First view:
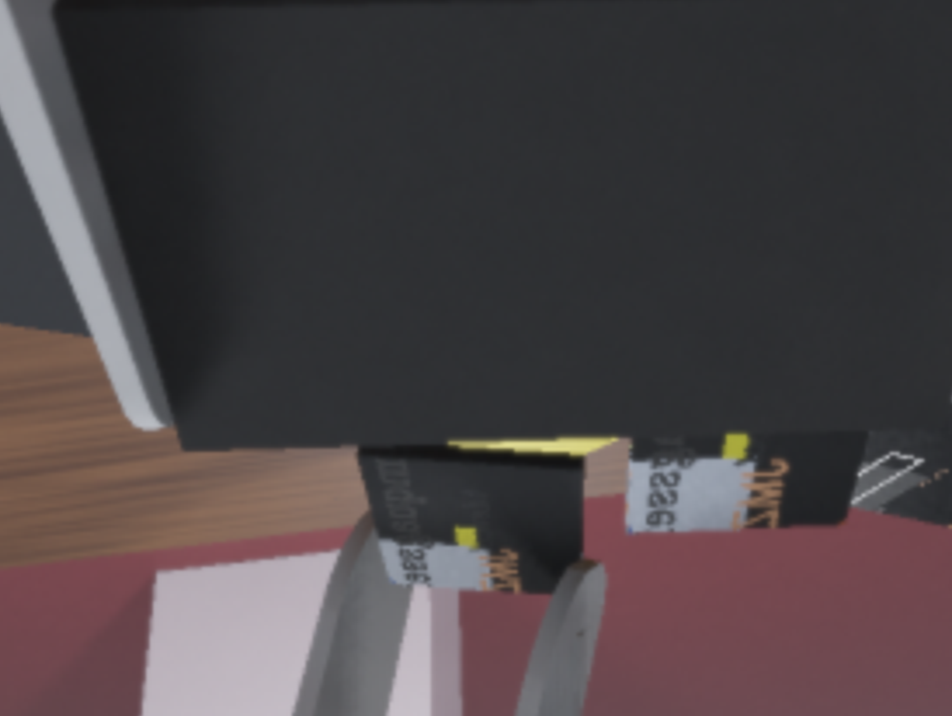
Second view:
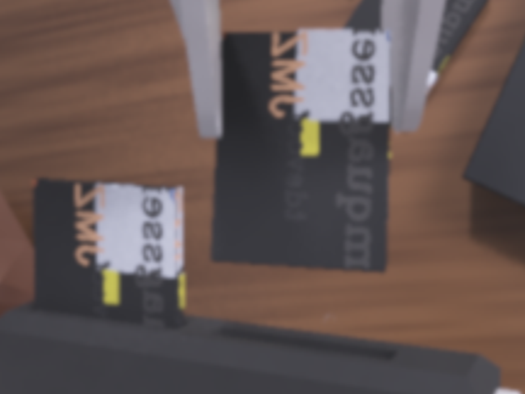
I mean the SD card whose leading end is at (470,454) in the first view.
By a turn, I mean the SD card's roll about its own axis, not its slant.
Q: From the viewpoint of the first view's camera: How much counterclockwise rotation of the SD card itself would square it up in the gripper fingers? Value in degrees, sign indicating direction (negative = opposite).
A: -16
